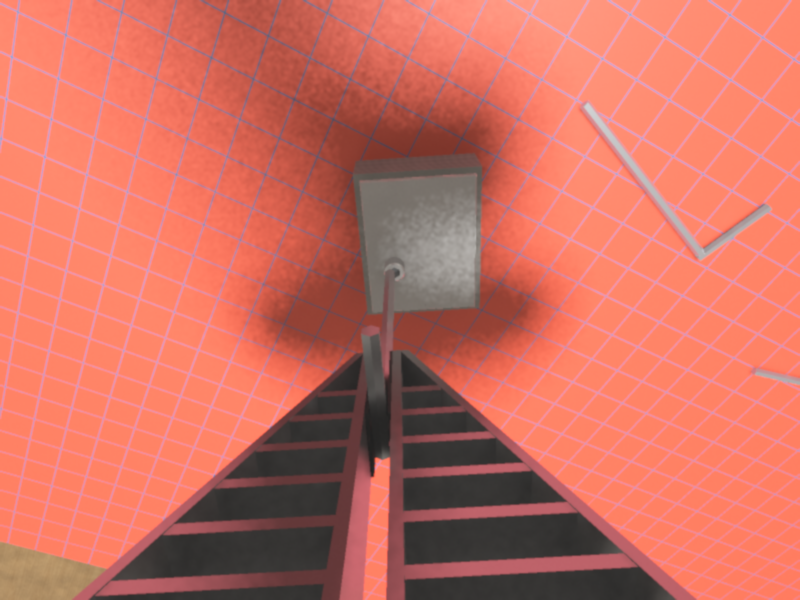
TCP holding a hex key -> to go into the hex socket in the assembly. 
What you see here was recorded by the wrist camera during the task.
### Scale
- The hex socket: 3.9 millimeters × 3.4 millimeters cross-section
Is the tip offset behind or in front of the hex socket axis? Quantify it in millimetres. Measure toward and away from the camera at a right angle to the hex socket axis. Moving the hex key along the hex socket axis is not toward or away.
1.8 mm in front
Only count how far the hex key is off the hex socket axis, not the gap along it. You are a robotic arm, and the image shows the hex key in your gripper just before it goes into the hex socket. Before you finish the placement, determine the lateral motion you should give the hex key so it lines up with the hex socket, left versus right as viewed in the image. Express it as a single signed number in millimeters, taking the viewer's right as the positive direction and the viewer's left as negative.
+1.5 mm
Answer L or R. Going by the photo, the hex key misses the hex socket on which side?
L
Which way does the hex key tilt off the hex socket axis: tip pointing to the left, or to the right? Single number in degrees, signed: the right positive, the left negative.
+1
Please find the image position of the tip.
(390, 273)
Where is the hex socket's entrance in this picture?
(394, 272)
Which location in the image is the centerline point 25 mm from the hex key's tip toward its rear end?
(388, 313)
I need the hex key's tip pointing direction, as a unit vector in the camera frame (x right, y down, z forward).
[0.00, -0.49, 0.87]
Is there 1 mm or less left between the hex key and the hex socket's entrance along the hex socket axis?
No
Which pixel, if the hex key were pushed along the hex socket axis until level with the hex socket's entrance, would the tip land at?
(390, 267)
